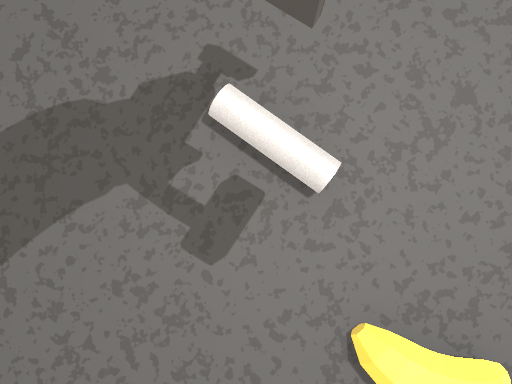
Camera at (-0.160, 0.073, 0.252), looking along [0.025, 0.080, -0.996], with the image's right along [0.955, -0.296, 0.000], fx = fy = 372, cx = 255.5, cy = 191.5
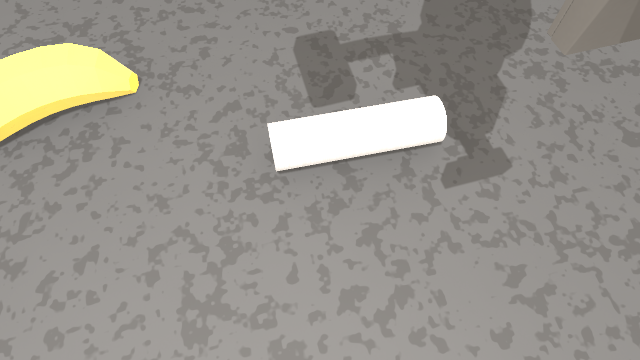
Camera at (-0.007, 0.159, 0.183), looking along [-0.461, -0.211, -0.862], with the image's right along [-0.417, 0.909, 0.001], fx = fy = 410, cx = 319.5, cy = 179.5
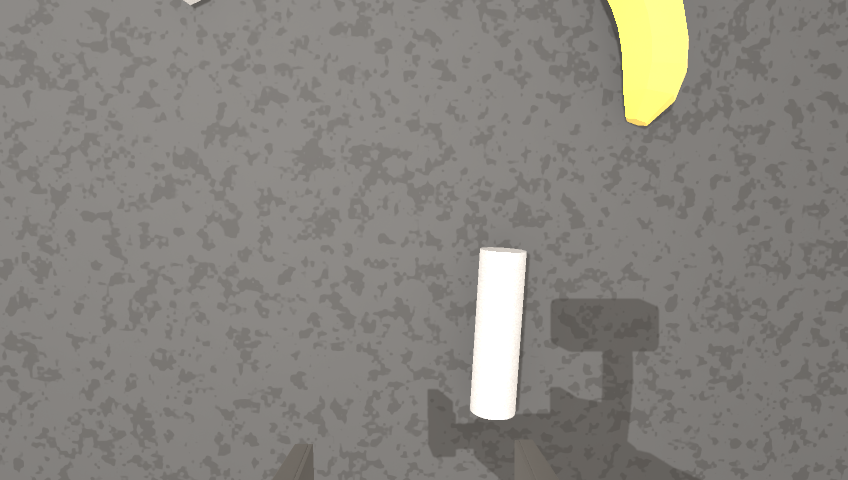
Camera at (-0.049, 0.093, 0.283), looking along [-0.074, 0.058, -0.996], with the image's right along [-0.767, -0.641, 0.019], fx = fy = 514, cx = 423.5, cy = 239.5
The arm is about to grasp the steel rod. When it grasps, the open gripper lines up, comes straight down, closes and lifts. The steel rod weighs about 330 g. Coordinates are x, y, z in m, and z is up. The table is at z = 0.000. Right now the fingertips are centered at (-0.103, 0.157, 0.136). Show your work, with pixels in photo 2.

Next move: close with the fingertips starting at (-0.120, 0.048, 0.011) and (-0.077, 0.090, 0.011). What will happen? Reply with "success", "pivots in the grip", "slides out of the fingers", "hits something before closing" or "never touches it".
Open fingertips: (221, 105) and (250, 196)
Their height above the table: 0.011 m
Way in: clear.
Between the pads: nothing. They close 0.007 m to the side of it.
Answer: never touches it
